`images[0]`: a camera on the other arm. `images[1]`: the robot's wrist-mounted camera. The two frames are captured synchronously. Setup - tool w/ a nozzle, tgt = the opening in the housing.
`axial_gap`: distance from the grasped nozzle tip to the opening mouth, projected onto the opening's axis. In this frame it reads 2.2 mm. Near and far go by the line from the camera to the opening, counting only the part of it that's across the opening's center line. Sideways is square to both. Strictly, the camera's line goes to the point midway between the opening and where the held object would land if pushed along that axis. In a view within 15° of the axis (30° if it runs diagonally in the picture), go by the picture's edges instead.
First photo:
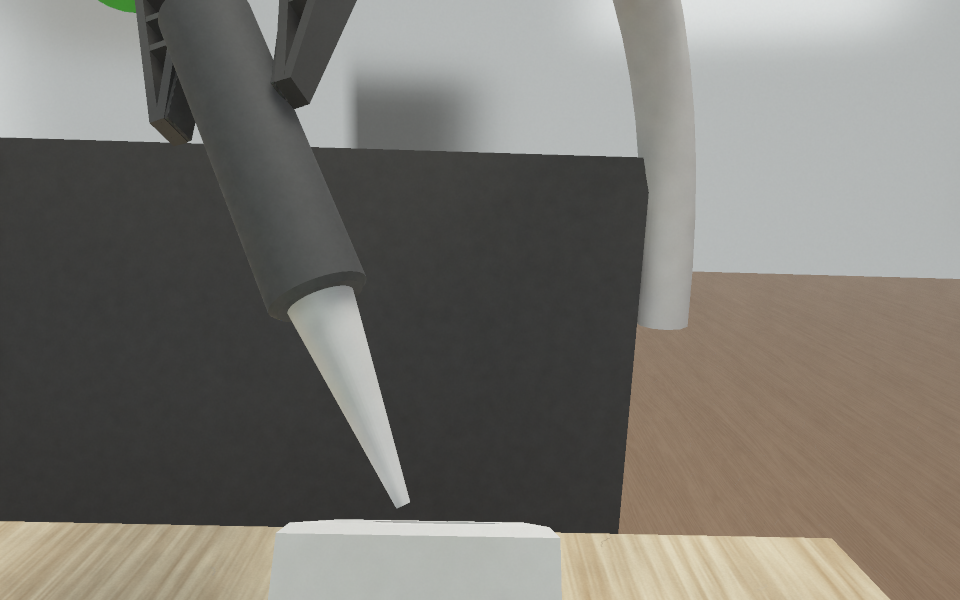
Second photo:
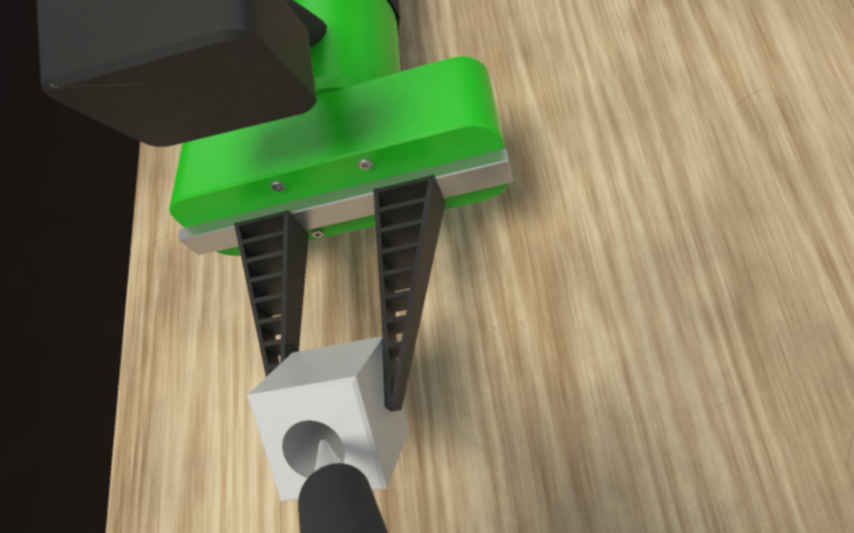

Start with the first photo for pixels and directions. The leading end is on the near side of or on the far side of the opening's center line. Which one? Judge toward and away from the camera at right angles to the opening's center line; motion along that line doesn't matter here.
Near side
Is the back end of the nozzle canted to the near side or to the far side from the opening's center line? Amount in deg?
Near side, 2 degrees
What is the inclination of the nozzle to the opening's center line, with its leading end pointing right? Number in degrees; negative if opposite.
26
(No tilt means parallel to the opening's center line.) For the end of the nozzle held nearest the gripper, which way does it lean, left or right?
left
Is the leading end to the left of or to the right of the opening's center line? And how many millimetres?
Left, 4.7 mm
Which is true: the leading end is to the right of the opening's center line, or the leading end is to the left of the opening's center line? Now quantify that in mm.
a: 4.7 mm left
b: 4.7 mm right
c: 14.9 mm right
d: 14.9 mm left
a
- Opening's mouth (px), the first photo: (436, 522)
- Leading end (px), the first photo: (403, 505)
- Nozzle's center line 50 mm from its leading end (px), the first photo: (280, 201)
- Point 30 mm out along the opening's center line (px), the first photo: (444, 321)
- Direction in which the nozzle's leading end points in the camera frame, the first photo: [0.42, 0.88, -0.22]
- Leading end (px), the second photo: (323, 443)
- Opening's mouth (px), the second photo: (313, 450)
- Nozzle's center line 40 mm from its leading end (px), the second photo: (338, 515)
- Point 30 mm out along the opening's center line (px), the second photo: (264, 523)
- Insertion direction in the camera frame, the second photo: [0.15, -0.21, 0.97]
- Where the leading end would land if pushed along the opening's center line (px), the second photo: (325, 439)
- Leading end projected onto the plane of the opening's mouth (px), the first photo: (402, 522)
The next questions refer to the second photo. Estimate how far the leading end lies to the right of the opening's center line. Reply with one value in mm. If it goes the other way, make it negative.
1.2
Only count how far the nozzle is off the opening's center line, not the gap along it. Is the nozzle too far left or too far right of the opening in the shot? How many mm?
Right, 1.2 mm
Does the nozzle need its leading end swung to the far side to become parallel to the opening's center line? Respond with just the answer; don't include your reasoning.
No
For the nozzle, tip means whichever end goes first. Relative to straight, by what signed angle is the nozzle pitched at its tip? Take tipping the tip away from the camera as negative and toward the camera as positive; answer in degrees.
-22°
